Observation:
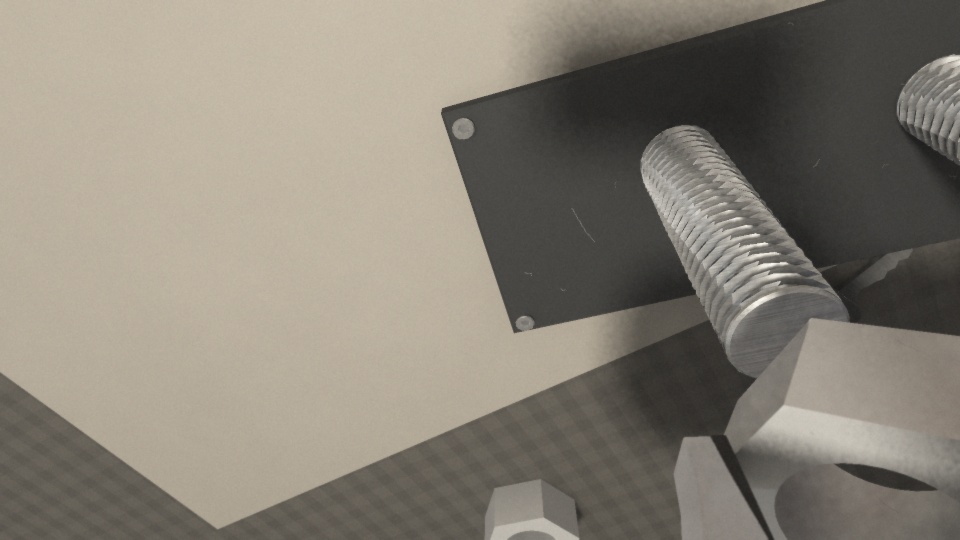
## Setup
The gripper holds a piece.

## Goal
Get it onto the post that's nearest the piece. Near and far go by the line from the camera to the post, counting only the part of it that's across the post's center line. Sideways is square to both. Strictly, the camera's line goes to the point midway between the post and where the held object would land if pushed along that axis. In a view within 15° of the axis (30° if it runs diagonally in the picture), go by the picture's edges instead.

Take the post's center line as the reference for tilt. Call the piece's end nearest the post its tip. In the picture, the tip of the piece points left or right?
right
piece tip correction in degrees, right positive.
-26
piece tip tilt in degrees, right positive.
26
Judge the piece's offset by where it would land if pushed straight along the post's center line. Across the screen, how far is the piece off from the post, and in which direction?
5.5 mm to the right
